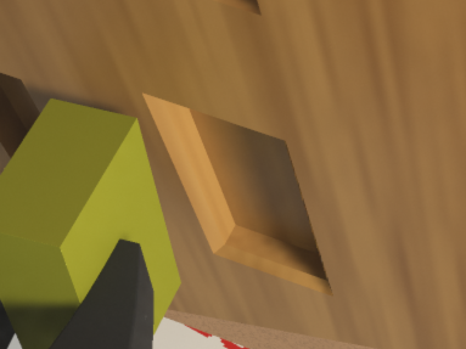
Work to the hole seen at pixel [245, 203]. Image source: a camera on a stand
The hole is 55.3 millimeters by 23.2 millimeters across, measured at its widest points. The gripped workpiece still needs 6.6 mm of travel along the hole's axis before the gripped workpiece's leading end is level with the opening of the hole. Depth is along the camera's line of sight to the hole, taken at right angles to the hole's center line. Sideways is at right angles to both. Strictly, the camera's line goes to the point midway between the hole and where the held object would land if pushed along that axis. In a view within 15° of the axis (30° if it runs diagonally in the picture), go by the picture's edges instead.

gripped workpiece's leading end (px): x=120, y=196
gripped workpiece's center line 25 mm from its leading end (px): x=59, y=300
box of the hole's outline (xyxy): [155, 102, 323, 289]
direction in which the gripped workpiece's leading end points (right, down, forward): [0.28, -0.75, 0.60]
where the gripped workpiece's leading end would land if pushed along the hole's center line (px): x=137, y=167
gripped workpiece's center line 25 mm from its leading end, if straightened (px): x=52, y=309
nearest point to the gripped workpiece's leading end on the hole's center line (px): x=229, y=232
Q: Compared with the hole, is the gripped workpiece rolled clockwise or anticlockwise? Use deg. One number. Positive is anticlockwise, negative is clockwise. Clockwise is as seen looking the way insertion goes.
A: 1
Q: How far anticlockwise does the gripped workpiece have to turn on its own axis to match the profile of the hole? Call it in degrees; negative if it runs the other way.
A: -1
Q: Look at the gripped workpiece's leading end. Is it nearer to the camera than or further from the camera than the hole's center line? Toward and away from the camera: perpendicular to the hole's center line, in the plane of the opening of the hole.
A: further
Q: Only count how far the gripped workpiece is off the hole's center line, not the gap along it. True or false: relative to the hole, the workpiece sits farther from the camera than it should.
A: True
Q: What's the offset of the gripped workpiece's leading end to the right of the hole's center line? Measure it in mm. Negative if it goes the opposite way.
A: -21
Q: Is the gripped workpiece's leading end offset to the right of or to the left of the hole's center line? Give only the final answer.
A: left
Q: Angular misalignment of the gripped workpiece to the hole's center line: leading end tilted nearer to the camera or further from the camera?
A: further
